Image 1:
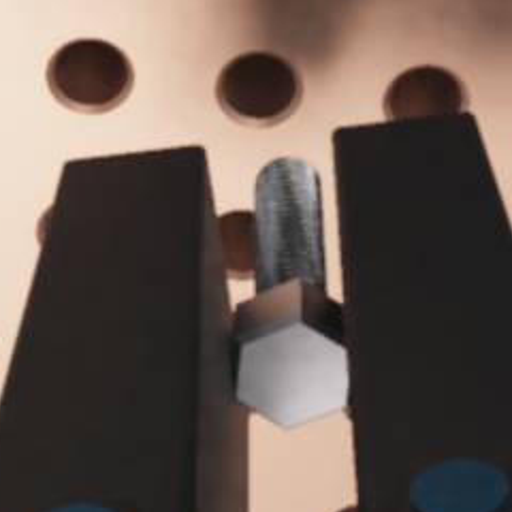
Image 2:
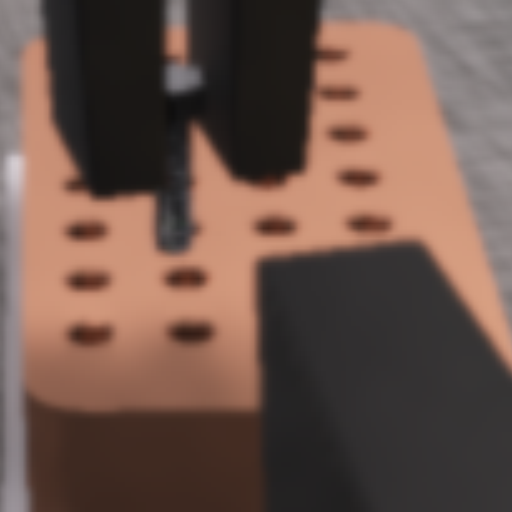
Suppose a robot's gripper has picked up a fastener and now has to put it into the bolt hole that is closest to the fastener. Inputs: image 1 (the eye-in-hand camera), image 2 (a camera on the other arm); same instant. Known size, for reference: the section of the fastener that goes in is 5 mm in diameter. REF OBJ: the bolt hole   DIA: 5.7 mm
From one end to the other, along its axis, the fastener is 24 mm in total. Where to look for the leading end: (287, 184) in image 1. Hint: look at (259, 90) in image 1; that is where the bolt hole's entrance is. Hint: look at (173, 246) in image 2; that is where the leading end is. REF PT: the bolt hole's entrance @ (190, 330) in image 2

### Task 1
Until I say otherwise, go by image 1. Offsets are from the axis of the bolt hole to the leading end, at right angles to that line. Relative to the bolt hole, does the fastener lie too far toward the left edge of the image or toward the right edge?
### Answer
It lies too far toward the right edge.

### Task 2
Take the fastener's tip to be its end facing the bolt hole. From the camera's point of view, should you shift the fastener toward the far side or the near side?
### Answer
The near side

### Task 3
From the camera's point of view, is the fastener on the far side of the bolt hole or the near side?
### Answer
The far side

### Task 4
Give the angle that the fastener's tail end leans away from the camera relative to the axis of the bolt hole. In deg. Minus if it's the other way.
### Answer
-2

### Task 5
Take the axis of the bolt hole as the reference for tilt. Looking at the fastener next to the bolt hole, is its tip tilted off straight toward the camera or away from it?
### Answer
Its tip is tilted off away from the camera.

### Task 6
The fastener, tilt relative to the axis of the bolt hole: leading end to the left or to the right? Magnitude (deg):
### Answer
0°

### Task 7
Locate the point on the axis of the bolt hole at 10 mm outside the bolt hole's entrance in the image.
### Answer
(260, 157)

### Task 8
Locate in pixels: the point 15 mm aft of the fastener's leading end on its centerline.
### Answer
(291, 298)

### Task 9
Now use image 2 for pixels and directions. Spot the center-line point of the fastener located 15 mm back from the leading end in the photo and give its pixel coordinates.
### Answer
(173, 141)

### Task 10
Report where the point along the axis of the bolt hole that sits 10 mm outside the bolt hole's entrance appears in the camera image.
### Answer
(190, 261)

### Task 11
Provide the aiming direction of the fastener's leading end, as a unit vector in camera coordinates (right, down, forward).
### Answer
[0.07, 0.88, 0.47]

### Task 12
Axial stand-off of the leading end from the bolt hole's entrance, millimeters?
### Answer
11.5 mm

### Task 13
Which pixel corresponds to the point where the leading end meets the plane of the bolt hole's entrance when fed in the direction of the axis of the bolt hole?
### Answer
(173, 326)

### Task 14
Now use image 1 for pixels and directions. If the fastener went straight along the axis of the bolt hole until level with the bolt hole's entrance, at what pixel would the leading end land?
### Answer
(285, 105)

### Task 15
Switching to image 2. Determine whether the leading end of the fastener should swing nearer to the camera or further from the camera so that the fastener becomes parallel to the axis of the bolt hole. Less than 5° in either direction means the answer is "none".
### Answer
none

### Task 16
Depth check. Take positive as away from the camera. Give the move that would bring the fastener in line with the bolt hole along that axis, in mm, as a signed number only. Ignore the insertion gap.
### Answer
-1.1

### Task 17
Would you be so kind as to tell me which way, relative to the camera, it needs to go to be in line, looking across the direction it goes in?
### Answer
Toward the camera
